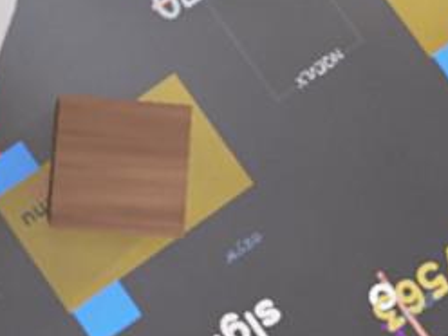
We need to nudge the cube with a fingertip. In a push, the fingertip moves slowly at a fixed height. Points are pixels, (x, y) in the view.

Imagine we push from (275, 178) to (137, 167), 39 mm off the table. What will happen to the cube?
It slides along with almost no turn.
